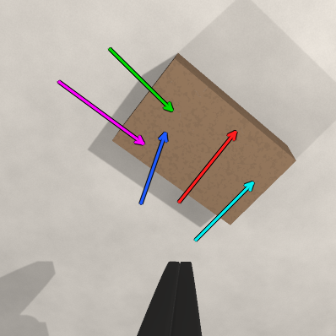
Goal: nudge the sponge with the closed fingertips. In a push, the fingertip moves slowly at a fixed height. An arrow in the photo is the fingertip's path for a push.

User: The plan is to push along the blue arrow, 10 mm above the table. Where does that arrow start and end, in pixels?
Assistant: From (141, 203) to (165, 133)

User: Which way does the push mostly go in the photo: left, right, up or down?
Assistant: up

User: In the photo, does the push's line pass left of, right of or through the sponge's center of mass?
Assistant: Left of it

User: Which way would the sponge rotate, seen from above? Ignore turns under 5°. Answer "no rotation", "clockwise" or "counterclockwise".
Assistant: clockwise
